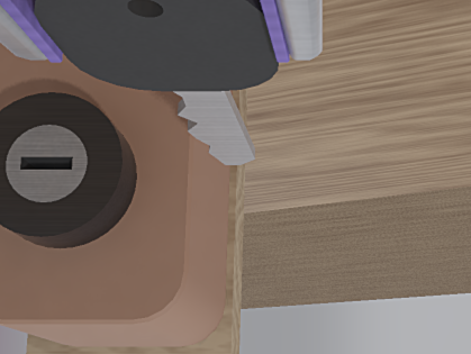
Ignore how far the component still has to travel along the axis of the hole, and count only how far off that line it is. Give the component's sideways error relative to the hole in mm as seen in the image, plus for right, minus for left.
+35.1 mm
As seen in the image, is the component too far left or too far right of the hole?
Too far right
